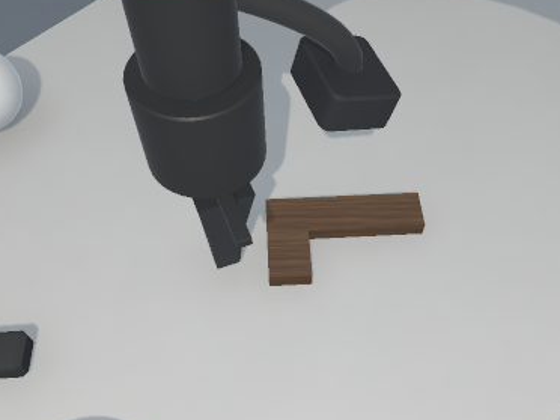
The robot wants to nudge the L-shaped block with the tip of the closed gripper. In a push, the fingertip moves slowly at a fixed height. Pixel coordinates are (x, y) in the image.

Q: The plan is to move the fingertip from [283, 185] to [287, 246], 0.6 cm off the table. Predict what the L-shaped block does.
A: It slides, and turns counterclockwise by about 35° (seen from above).
